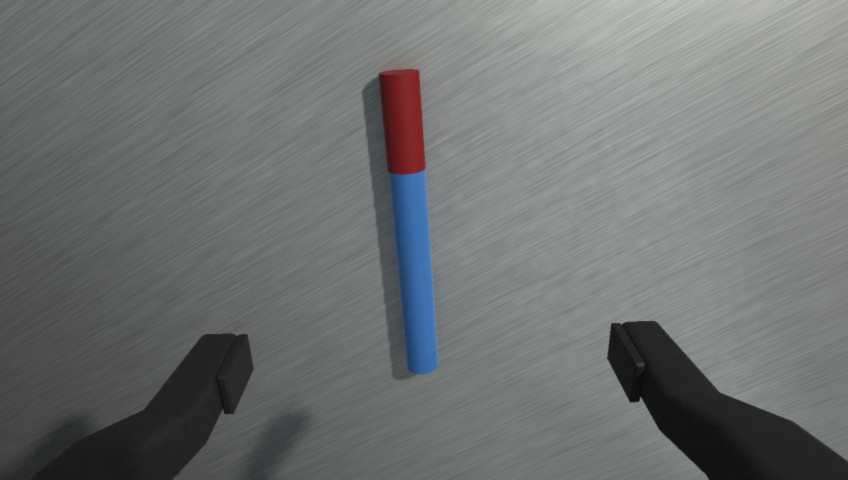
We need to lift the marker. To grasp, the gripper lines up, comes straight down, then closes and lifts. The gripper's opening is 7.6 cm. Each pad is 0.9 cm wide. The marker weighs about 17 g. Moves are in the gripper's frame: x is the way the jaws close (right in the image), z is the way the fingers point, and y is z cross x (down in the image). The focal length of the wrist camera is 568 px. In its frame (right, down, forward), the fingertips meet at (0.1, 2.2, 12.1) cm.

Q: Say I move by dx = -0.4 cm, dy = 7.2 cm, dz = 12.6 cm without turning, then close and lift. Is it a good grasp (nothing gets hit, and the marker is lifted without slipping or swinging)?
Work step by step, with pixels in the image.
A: Open fingertips: (338, 326) and (501, 321)
Their height above the table: 1.4 cm
Way in: clear.
The fingers overlap it by 0.2 cm from their tips.
They meet a corner or a slope.
That's too steep for friction to hold.
Answer: No.

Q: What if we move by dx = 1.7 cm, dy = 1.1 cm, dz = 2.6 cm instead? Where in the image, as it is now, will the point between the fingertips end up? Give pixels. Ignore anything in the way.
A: (493, 323)

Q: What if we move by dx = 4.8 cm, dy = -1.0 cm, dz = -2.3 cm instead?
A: (714, 362)

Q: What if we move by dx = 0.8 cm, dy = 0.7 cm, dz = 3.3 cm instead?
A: (459, 298)

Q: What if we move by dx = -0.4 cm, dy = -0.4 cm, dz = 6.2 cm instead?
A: (411, 221)
